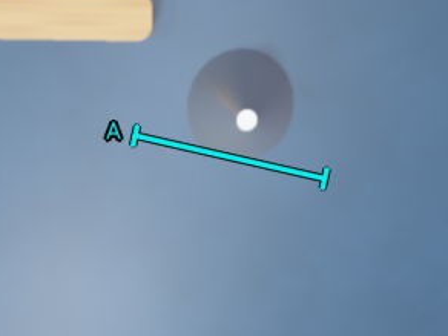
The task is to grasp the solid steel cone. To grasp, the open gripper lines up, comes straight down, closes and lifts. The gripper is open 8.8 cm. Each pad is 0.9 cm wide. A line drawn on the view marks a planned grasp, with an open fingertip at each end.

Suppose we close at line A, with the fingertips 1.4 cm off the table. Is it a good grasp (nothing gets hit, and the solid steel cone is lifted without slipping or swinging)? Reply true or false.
false
